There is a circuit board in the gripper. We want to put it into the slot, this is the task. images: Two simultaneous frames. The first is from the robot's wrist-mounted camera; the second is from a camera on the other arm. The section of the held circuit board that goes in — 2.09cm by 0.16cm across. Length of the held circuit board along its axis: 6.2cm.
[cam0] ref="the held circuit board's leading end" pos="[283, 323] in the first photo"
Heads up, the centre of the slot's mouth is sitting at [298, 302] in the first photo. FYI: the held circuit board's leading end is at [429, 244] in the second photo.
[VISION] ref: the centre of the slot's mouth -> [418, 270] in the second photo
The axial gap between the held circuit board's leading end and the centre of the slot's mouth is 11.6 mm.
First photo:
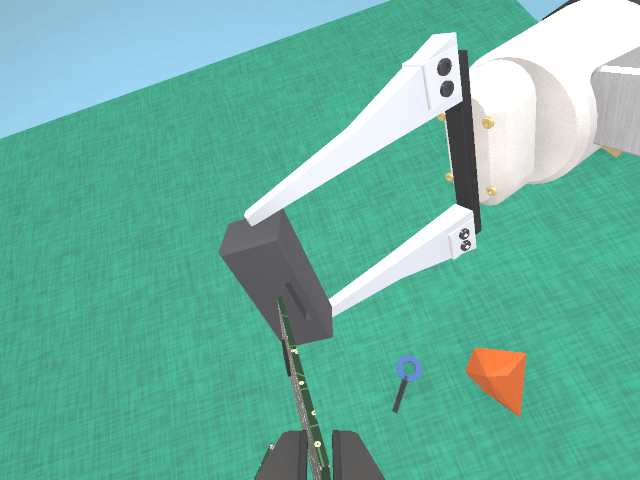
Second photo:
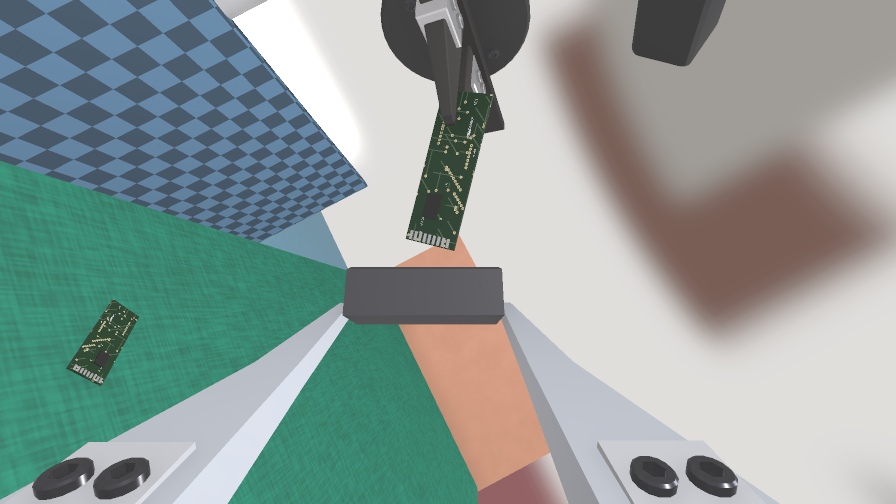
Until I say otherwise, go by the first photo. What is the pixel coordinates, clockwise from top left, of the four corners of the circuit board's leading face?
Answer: [277, 296], [281, 295], [288, 349], [284, 350]
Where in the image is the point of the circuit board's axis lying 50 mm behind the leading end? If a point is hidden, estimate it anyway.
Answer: [314, 449]
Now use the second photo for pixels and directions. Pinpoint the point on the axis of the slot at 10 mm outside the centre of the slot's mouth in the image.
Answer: [419, 245]
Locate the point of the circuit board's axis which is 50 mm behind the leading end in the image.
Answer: [460, 122]
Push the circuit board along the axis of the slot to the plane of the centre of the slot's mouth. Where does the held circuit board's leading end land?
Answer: [429, 272]
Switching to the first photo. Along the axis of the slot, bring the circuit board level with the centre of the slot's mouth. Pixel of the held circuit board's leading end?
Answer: [285, 298]
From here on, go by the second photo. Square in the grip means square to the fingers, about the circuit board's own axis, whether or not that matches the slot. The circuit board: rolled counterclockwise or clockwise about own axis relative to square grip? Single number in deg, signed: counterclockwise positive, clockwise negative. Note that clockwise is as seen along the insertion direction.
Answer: 5
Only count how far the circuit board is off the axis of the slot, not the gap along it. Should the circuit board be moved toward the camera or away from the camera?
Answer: toward the camera
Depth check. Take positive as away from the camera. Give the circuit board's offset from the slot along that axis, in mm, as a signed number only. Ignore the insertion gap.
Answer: +3.4
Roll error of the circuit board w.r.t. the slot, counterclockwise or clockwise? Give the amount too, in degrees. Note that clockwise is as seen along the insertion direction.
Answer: Clockwise, 17 degrees
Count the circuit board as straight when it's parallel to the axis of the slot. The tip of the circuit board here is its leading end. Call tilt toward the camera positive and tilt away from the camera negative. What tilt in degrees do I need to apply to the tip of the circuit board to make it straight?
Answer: +20°
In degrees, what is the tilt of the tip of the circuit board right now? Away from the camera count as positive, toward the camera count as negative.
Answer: +20°
